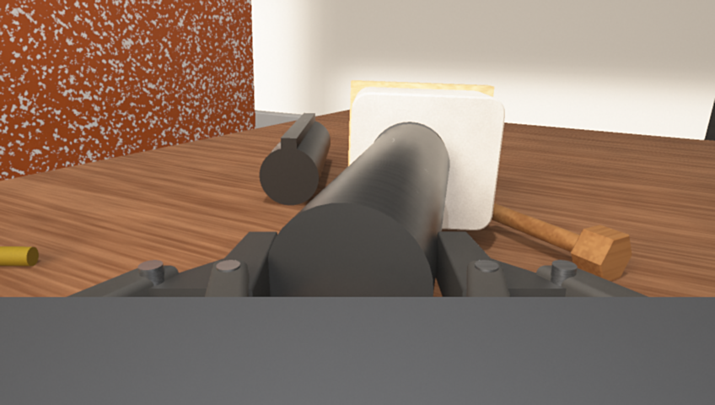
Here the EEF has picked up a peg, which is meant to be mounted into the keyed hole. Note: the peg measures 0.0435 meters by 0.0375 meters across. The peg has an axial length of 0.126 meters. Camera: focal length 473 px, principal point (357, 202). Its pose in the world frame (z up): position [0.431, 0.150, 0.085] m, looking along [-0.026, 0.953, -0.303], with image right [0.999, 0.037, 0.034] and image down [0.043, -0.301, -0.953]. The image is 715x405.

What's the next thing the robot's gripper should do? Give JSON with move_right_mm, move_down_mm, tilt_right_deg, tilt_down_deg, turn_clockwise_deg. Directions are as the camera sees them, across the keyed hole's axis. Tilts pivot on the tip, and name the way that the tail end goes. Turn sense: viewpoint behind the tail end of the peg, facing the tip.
{"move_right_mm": 0.0, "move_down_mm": 0.0, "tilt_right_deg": 10, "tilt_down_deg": 1, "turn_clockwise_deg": 2}
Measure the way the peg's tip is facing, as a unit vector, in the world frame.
[0.17, 0.98, -0.01]
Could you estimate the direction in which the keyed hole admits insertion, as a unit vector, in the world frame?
[0.00, 1.00, 0.00]
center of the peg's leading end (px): (409, 164)
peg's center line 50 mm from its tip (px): (394, 192)
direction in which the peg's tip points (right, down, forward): [0.21, -0.28, 0.94]
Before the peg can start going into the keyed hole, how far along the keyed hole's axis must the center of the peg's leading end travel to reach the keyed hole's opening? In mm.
Hard to tell when looking along the axis: probably 0 to 22 mm. A side view would settle it.
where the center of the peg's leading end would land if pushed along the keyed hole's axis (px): (408, 161)
